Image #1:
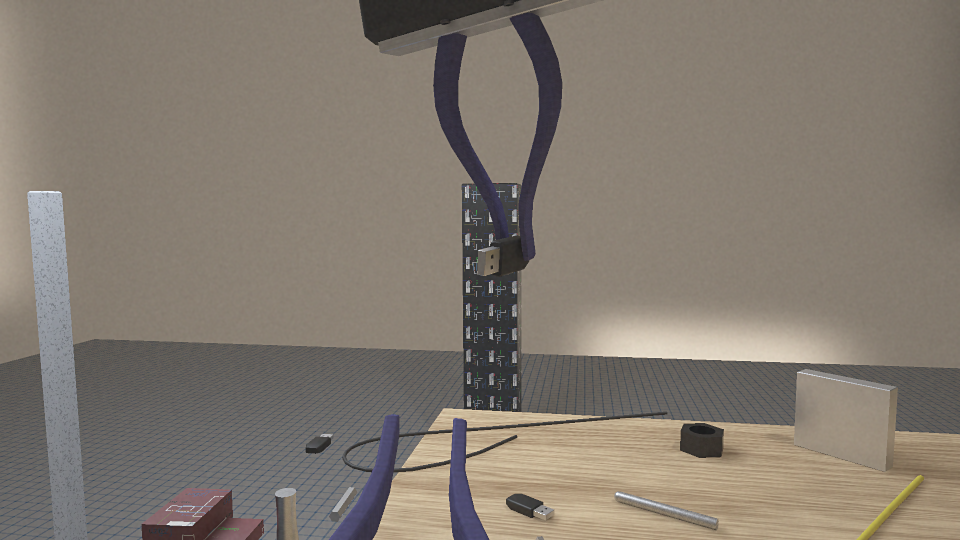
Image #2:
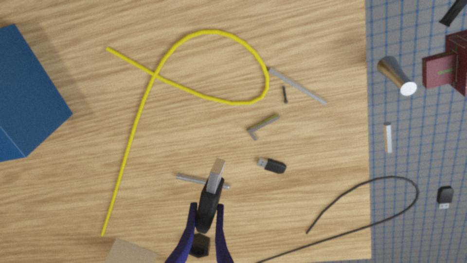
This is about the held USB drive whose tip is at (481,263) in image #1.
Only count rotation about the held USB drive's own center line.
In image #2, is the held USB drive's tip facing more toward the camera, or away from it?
toward

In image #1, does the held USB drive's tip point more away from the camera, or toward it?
toward

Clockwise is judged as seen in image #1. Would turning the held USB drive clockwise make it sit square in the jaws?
no

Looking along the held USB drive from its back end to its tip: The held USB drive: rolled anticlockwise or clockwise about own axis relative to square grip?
anticlockwise
